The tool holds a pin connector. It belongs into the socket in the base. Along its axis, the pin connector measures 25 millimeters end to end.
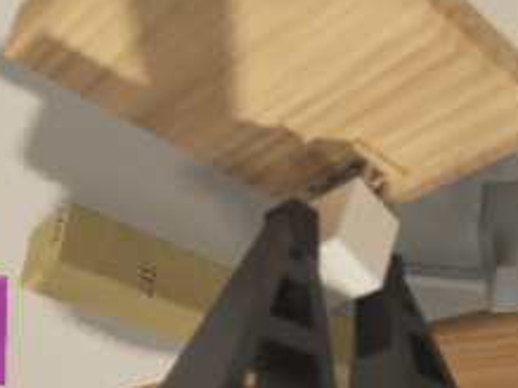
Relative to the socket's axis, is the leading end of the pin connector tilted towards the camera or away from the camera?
away

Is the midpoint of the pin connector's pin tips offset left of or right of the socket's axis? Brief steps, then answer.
Leading end at [355, 184], socket at [343, 184]
Gap along the axis ≈ 1.5 mm
Pushed straight in, it lands at [355, 177]
Its miss has a component of 12.3 px right
Scale that way ≈ 5.37 px/mm
Offset = 12.3 / 5.37 = 2.3 mm
=> right

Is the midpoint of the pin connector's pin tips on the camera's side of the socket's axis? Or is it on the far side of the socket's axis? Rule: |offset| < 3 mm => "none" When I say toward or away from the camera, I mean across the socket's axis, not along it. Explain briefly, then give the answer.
Leading end at [355, 184], socket at [343, 184]
Gap along the axis ≈ 1.5 mm
Pushed straight in, it lands at [355, 177]
Its miss has a component of 5.9 px towards the camera
Scale that way ≈ 3.01 px/mm
Offset = 5.9 / 3.01 = 2.0 mm
=> none

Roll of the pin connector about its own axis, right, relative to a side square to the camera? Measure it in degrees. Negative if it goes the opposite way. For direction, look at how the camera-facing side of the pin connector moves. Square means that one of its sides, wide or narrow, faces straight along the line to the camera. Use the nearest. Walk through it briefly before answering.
Across its leading end, its midline runs from [344, 172] to [366, 197]
Square to the camera, that would run from [339, 178] to [372, 191]
So it's rolled about 34° right
=> 34

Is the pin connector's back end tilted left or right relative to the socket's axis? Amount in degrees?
left, 15 degrees

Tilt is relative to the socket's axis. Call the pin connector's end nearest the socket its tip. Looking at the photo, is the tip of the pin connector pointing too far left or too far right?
It's pointing too far right.

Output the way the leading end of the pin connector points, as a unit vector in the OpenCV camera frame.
[0.28, -0.57, 0.78]

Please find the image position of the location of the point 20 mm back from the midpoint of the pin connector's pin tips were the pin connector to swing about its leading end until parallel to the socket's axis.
[361, 283]
